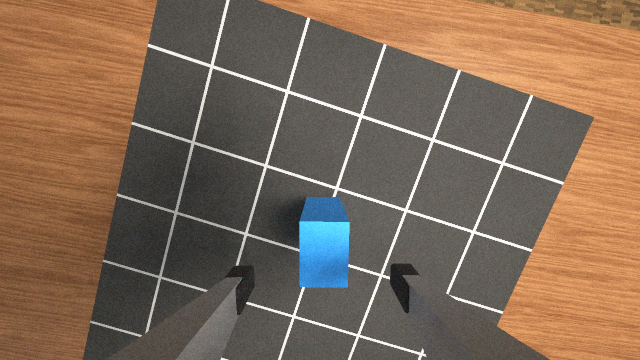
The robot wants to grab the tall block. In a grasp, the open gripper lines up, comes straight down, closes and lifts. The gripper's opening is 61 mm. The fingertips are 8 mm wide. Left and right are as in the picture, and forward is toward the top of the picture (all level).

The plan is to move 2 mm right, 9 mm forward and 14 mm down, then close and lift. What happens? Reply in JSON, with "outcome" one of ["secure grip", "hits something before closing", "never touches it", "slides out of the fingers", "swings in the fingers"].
{"outcome": "never touches it"}
